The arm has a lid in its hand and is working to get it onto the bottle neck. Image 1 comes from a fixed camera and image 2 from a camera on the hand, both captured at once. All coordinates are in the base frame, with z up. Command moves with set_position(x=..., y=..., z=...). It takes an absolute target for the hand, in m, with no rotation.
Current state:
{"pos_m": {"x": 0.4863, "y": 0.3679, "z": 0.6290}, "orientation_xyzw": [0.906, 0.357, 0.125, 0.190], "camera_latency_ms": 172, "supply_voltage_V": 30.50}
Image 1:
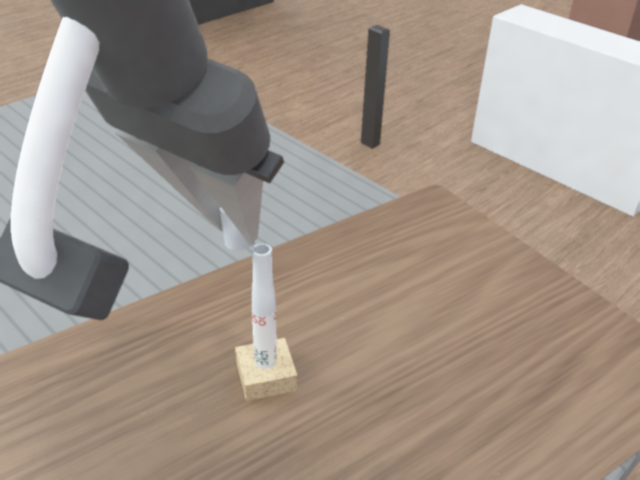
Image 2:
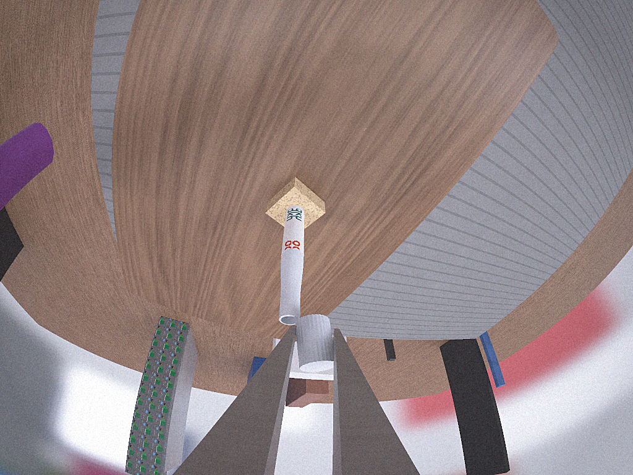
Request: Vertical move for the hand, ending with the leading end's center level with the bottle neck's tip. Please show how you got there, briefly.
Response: Now at {"x": 0.4863, "y": 0.3679, "z": 0.6290}
Move by {"x": 0.0000, "y": 0.0000, "z": -0.0033}
x: 0.4863 + 0.0000 = 0.4863
y: 0.3679 + 0.0000 = 0.3679
z: 0.6290 - 0.0033 = 0.6257
So: set_position(x=0.4863, y=0.3679, z=0.6257)
